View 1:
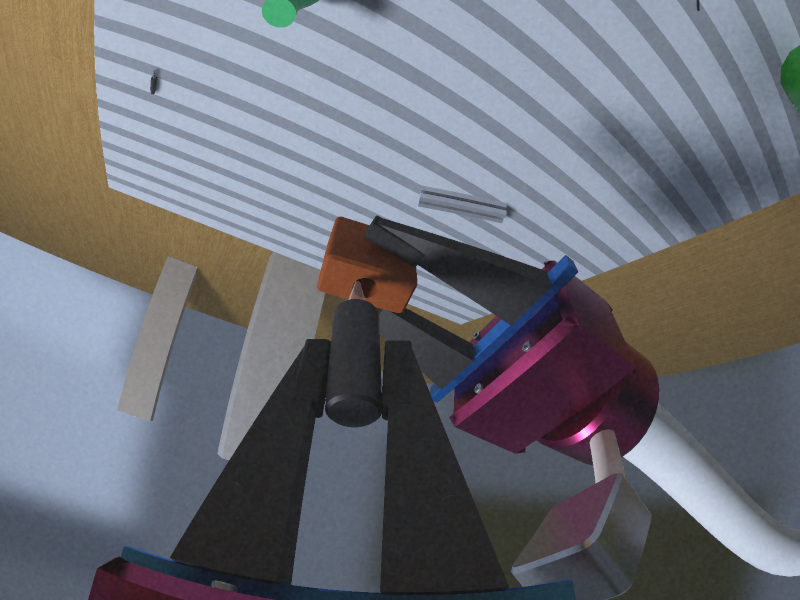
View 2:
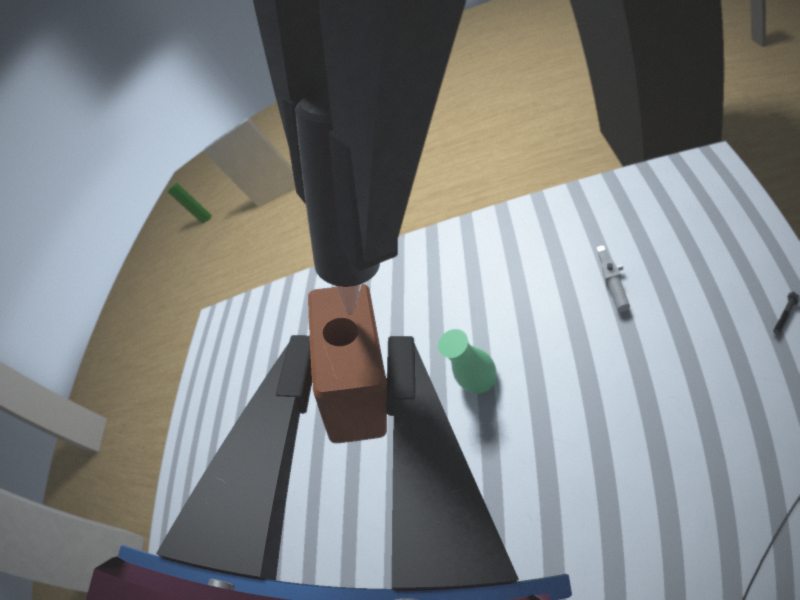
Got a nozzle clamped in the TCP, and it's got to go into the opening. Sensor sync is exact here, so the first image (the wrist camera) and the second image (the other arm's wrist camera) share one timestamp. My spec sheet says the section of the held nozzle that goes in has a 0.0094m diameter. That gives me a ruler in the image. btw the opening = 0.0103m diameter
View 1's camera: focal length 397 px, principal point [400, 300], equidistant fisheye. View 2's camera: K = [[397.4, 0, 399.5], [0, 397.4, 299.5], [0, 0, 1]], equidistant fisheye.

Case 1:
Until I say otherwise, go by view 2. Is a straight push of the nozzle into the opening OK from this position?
Not yet. Tilt the nozzle's tail end 2 degrees away from the viewer, pivoting on its leading end. Move the nozzle 3.6 mm to the left and 4.1 mm toward the viewer. Then guide it straight in.
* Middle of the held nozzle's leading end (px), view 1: [357, 282]
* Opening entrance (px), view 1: [364, 288]
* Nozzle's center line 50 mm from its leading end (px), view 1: [354, 380]
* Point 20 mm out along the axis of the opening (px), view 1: [362, 320]
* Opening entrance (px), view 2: [340, 331]
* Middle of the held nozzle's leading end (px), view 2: [350, 313]
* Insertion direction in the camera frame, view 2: [-0.03, 0.66, 0.75]
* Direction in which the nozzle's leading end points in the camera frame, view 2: [-0.05, 0.64, 0.77]
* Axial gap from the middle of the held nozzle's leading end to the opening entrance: 2.8 mm
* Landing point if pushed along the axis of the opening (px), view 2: [351, 319]
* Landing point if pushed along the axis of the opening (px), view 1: [358, 278]

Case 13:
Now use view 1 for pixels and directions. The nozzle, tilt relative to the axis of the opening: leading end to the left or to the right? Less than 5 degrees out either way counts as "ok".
ok

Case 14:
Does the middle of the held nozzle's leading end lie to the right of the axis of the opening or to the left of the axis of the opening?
Left

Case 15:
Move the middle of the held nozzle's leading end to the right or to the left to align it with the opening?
Right
